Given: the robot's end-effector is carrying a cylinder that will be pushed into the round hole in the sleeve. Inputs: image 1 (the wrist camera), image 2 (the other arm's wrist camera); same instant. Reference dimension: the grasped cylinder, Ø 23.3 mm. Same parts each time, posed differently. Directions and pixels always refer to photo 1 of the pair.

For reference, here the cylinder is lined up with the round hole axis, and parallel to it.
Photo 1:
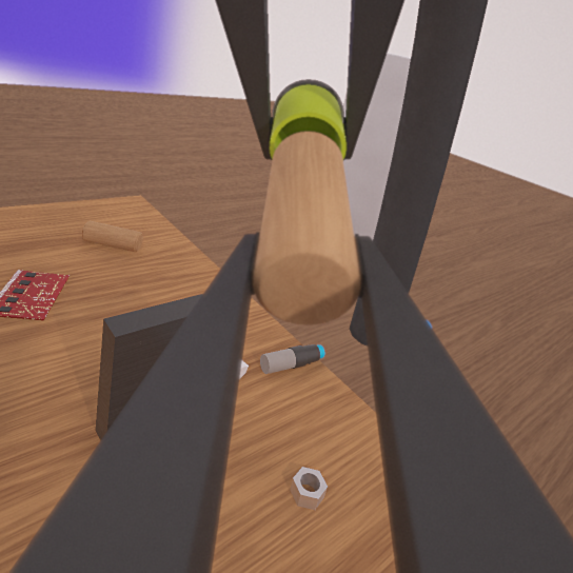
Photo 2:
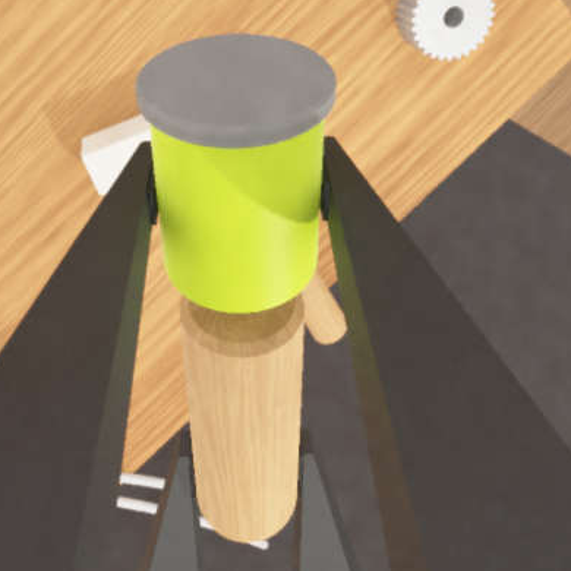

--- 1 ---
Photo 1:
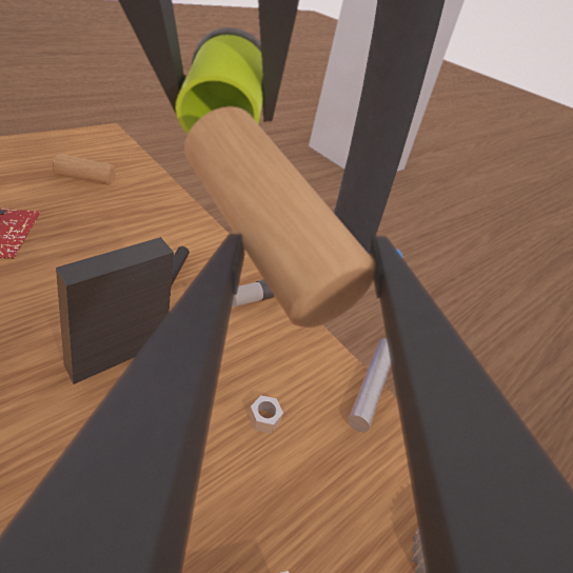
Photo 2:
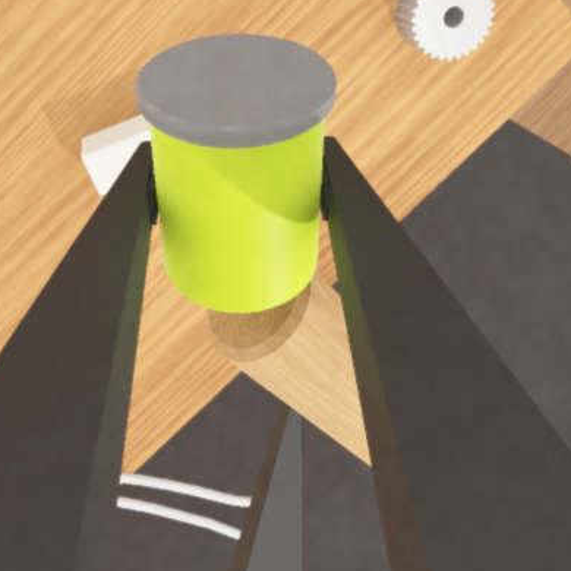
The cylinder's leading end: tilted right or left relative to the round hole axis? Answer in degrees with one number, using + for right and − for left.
-34

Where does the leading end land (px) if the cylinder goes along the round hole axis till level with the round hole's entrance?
(223, 116)

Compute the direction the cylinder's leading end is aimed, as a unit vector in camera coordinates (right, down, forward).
[-0.50, -0.65, 0.58]

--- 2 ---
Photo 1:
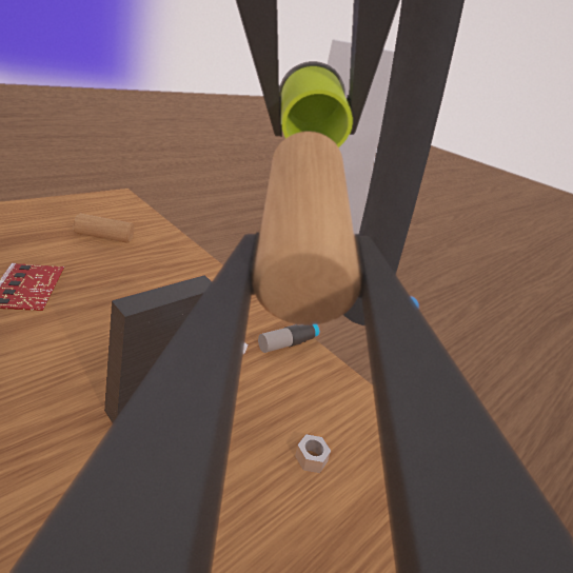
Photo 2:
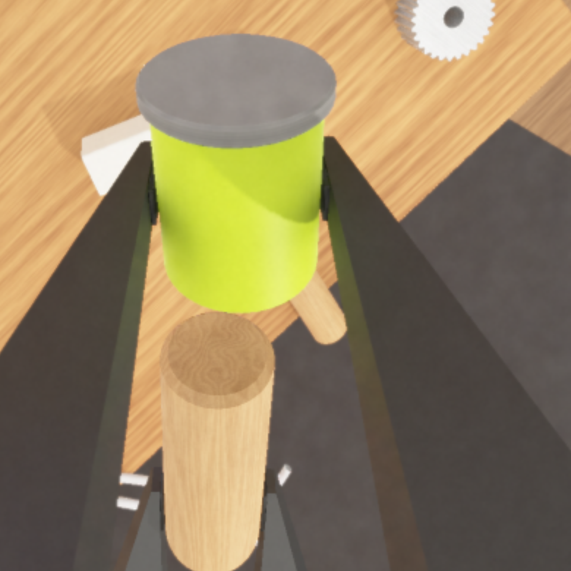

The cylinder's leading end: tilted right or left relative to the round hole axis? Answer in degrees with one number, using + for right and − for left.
3

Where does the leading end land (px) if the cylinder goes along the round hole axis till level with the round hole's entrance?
(303, 129)

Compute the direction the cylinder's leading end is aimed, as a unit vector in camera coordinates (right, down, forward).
[0.06, -0.49, 0.87]
